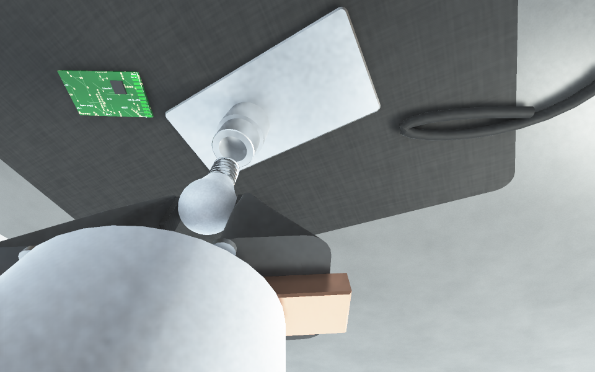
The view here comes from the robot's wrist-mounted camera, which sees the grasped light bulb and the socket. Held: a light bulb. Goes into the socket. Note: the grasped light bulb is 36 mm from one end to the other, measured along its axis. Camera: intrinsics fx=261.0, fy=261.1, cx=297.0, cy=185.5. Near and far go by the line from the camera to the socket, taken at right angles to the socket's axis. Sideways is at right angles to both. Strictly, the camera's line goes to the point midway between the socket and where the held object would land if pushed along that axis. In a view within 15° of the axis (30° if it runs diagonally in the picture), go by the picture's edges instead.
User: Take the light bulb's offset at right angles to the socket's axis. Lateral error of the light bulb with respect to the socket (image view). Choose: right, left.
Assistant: Right

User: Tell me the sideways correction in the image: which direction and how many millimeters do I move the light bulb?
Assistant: Left, 1.8 mm

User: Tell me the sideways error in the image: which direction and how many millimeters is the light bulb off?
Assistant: Right, 1.8 mm

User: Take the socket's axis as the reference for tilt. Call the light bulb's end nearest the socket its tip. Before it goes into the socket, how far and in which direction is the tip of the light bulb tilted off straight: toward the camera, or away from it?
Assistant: 2° toward the camera

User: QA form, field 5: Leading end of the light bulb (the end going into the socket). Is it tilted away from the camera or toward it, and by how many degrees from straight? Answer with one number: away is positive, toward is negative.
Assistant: -2°

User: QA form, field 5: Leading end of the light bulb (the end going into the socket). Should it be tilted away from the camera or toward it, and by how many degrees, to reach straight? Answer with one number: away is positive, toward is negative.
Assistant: 2°

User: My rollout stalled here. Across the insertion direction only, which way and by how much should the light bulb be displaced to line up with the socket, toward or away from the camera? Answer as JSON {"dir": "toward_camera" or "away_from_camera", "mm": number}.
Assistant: {"dir": "toward_camera", "mm": 2.7}

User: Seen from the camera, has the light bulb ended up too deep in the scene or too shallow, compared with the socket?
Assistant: Too deep

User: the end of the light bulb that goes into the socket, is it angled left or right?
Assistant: left

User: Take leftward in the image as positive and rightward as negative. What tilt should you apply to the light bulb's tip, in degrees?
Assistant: -3°

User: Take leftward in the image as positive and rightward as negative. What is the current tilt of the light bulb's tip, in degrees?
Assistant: 3°
